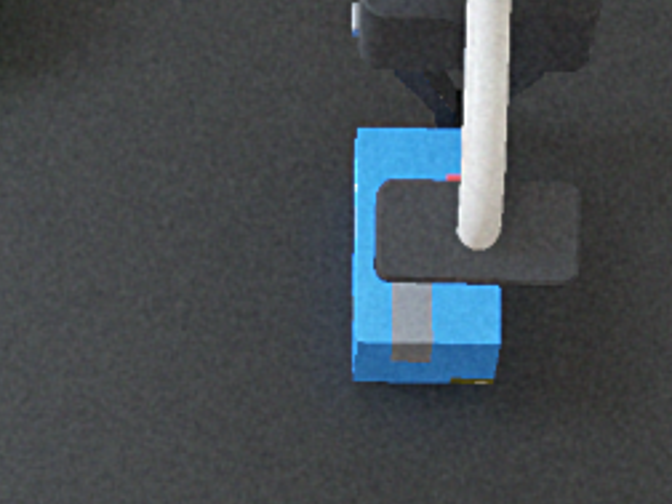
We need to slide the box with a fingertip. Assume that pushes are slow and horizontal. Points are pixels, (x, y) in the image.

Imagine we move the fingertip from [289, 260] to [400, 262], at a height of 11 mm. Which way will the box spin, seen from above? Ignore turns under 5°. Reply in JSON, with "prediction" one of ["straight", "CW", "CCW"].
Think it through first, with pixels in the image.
In the image, it goes mostly right.
The center of mass is at [424, 255]. Projected to the push's height, it's at [423, 263].
The push's line passes through the center of mass.
Pushing right, through the center of mass, slides it with almost no turn.
Answer: {"prediction": "straight"}
